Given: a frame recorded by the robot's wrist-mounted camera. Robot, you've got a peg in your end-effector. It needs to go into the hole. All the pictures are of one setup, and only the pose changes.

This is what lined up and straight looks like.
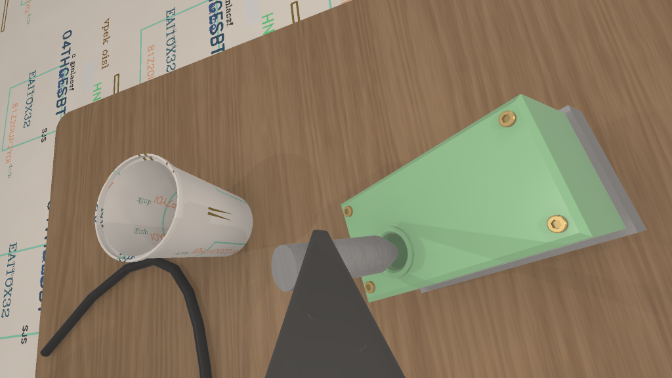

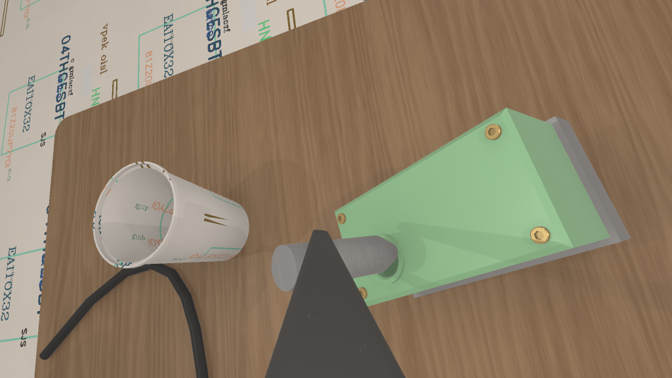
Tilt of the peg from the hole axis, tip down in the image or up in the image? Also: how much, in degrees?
0°
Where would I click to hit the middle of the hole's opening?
[382, 259]
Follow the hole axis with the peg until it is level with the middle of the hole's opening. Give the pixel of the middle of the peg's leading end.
[391, 251]

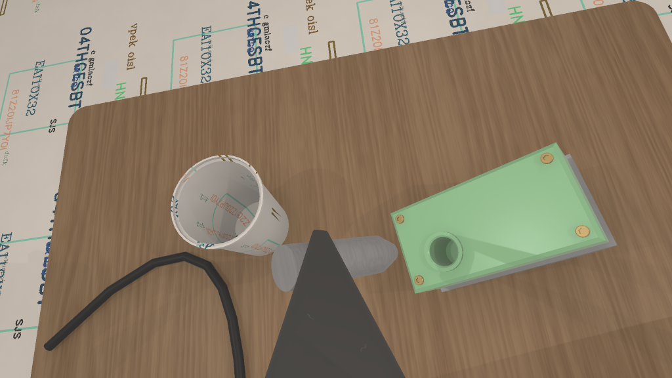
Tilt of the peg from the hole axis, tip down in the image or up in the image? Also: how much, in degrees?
up, 5°
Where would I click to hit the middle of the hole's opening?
[442, 251]
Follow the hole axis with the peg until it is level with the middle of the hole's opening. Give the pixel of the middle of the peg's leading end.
[442, 251]
